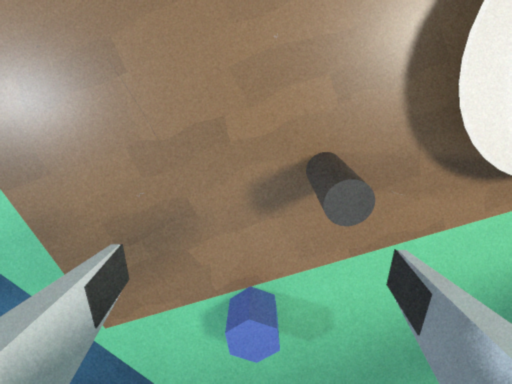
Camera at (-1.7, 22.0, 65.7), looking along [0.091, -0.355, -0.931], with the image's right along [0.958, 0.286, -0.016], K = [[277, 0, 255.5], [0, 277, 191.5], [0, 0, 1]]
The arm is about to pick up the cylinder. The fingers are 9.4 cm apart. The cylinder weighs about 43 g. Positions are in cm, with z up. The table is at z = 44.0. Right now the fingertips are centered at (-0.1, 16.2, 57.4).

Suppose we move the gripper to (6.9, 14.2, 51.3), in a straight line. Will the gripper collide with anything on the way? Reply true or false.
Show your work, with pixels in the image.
Path of the gripper's tip: (257, 264) to (358, 257)
Height above the table: 13.4 cm to 7.3 cm
Nothing is in the way.
Answer: false

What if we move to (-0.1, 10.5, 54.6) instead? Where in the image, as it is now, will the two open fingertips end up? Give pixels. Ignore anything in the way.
(137, 316) and (316, 320)
